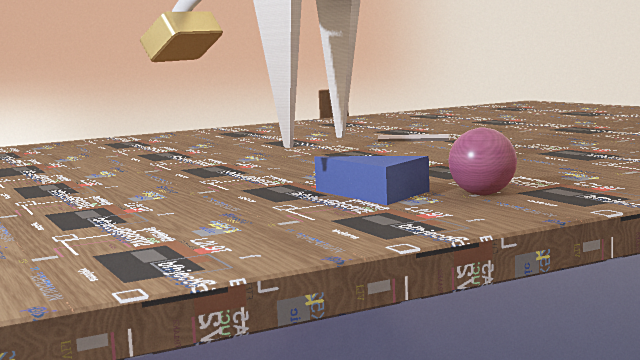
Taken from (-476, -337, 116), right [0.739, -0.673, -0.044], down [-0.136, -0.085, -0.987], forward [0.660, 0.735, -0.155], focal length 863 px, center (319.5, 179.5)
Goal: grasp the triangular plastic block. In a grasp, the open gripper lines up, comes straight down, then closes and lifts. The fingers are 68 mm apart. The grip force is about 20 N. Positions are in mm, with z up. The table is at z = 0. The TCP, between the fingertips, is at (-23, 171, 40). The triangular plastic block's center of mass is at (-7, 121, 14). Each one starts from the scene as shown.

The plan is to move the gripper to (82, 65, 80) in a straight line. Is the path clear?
Yes.

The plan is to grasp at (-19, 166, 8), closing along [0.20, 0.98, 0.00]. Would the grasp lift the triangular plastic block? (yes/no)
no

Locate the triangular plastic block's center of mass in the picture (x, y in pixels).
(375, 177)

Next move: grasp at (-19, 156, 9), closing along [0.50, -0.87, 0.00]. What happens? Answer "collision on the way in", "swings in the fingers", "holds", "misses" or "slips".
collision on the way in

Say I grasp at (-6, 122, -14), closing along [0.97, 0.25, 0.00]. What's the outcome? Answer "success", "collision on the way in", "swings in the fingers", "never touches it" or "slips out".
collision on the way in

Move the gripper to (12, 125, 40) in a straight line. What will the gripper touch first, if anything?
Nothing

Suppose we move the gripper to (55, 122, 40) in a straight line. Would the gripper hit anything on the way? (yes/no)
no
